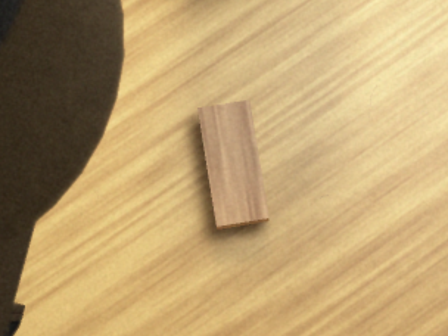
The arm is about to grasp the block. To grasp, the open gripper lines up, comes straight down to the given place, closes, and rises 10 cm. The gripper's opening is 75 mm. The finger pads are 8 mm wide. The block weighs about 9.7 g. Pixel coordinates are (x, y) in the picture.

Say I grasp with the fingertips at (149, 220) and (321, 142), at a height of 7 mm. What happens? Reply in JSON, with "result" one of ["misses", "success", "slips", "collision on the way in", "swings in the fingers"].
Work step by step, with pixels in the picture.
Way in: clear.
The fingers overlap it by 9 mm from their tips.
Width at the pads: 23 mm
Once gripped, the pads press on it about 15° from head-on.
Weight: about 9.7 g
Center of mass: (233, 165), 6 mm horizontally from the middle of where it's gripped
The pads can hold that.
Answer: {"result": "success"}
